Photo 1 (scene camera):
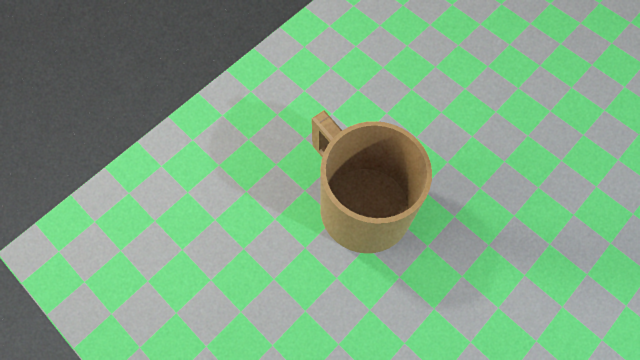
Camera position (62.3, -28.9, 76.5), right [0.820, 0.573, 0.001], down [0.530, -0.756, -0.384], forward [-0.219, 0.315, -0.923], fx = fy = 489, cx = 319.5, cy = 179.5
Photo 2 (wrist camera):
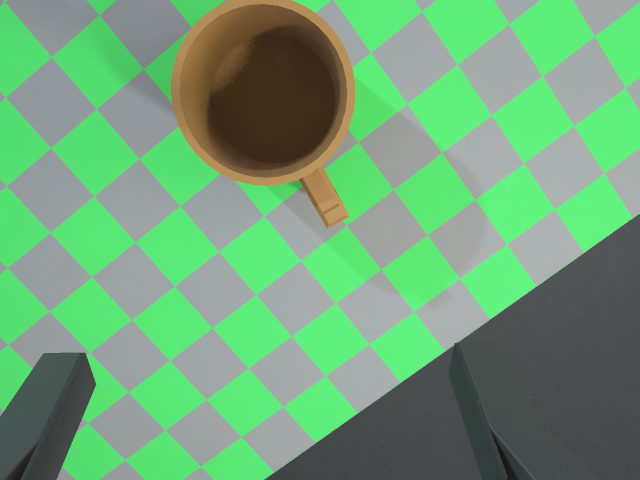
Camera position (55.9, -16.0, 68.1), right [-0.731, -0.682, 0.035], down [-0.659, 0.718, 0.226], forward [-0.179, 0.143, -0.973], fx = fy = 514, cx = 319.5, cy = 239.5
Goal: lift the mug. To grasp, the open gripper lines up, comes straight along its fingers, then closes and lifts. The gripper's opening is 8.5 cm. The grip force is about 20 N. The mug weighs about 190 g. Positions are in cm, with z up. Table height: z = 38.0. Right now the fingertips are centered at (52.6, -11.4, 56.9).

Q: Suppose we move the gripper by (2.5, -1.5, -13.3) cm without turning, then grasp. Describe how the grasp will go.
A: It's held firmly, and lifts cleanly.

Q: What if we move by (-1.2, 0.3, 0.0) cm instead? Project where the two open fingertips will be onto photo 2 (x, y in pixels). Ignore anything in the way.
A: (124, 405) and (476, 395)

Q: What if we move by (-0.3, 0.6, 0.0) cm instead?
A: (86, 395) and (442, 384)

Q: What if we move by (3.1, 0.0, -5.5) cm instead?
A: (81, 231) and (340, 226)

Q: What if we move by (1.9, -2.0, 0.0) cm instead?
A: (75, 255) and (455, 247)

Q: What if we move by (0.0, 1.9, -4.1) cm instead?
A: (106, 348) and (374, 341)

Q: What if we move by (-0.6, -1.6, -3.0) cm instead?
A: (184, 296) and (475, 289)
